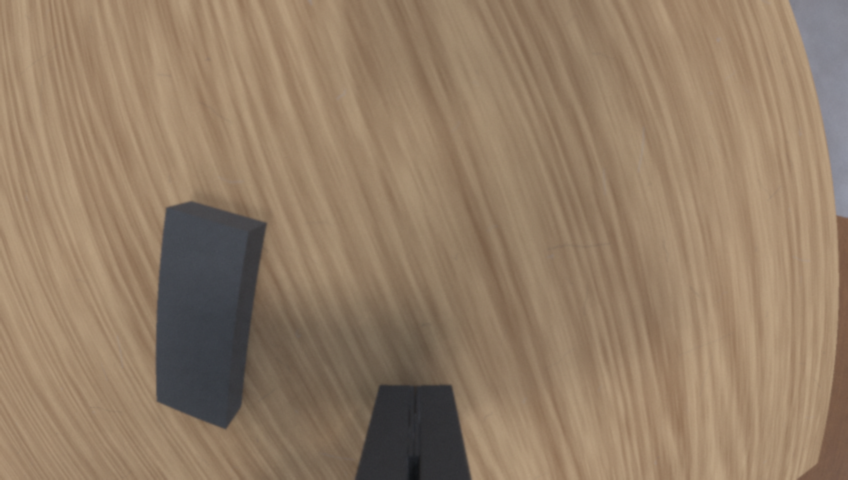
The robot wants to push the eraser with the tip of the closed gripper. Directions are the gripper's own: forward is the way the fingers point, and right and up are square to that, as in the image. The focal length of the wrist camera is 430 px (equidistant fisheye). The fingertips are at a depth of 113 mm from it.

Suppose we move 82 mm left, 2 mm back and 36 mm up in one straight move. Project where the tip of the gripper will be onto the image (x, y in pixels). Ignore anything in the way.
[133, 292]

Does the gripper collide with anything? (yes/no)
yes
